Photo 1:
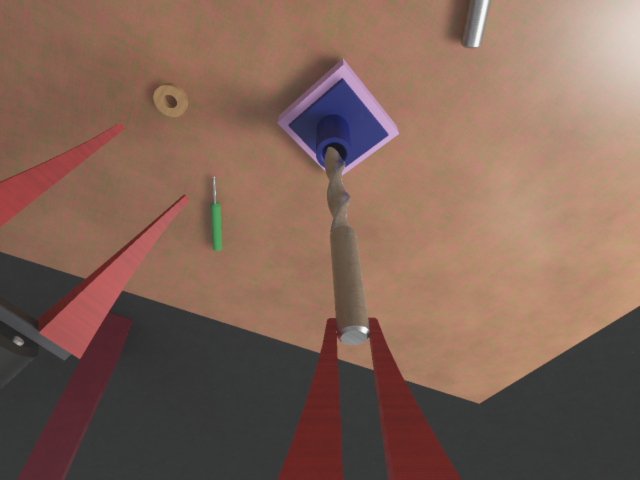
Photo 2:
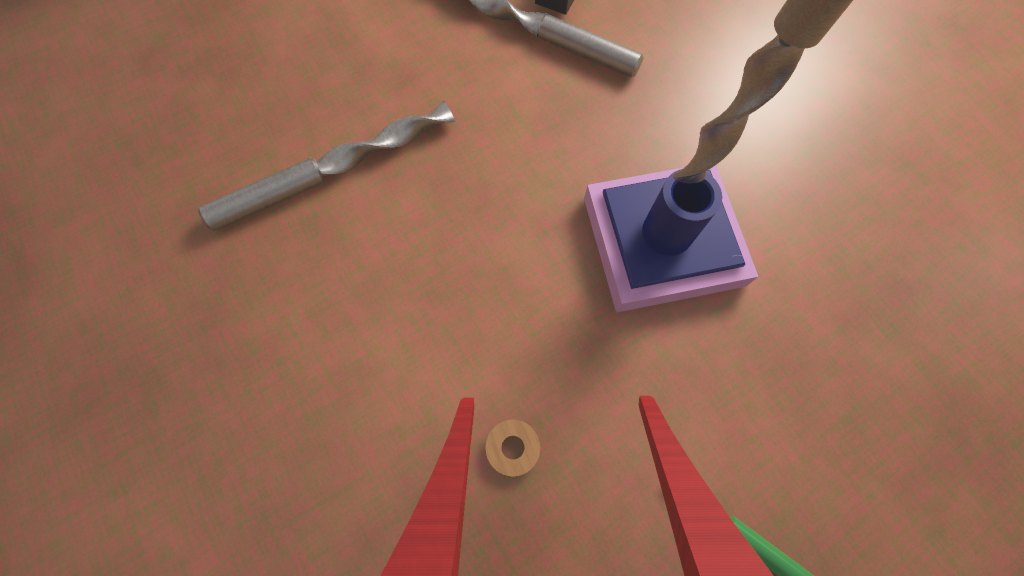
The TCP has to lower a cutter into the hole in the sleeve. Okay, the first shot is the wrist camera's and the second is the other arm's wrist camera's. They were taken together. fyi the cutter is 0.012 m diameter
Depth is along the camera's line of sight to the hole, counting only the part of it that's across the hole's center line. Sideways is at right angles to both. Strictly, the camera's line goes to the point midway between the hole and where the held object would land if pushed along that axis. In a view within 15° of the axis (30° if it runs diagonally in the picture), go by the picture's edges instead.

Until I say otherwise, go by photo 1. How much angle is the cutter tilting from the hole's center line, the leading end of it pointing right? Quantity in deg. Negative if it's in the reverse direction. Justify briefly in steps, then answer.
Leading end at [334, 154]
50 mm back along its center line: [340, 210]
If it were straight, that would be at [336, 205]
The difference has a component of 3.8 px right
At about 2.07 px/mm, that's 3.8 / 2.07 = 1.8 mm
Its back end leans asin(1.8 / 50) = 2° that way, so its leading end points left
Answer: -2
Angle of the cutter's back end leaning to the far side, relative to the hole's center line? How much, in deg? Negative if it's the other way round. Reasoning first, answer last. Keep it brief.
If it were straight, the cutter would be seen about 29° from end-on
It's seen about 32° from end-on
Its back end leans 32 - 29 = 3° to the far side, so its leading end points to the near side
Answer: 3
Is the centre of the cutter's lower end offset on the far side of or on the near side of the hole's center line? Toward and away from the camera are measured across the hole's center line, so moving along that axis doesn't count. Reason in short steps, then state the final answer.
Photo 1: leading end at [334, 154], hole at [333, 154]
Photo 2: leading end at [688, 176], hole at [692, 193]
Let g be the gap along the axis, d the offset away from photo 1's camera, and s the offset to the right in photo 1
s ≈ 0.1 mm
In photo 1 it looks 0.3 mm out along the axis: 0.48 g + 0.88 d = 0.3
In photo 2 it looks -4.3 mm across the axis (right is positive): 0.99 d - 0.15 s = -4.3
Solving: g = 8.6 mm, d = -4.3 mm
Answer: near side
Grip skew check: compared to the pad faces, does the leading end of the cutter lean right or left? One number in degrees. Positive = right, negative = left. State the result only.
-2
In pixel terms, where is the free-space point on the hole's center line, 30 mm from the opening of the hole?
[334, 181]
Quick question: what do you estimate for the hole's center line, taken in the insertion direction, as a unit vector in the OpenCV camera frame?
[0.01, -0.65, 0.76]
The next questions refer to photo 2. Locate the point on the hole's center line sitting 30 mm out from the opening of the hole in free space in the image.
[722, 147]
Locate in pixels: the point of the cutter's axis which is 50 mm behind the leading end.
[760, 79]
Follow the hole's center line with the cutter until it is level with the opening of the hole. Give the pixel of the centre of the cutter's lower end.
[681, 188]
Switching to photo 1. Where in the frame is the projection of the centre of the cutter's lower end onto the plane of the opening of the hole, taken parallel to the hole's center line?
[333, 147]
